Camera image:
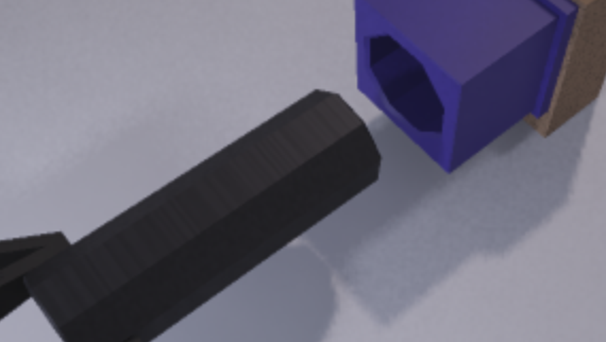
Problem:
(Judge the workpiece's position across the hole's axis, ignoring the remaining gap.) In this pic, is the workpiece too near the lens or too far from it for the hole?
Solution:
Too near

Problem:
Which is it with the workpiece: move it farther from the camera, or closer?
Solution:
Move it farther from the camera, 4 mm.

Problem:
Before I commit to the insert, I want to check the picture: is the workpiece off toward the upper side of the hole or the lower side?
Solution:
It's off toward the lower side in the picture.

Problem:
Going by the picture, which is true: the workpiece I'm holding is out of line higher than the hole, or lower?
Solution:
lower

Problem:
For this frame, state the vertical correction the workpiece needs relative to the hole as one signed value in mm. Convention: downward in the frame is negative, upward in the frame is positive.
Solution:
+2 mm
